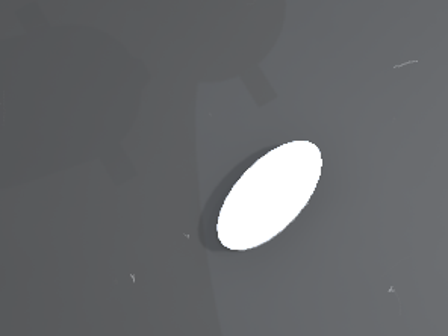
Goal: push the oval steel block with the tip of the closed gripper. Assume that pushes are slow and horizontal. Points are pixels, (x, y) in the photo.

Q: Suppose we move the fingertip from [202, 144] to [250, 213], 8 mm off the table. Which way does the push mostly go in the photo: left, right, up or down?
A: down

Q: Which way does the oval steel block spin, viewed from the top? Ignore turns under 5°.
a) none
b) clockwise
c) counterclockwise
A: c
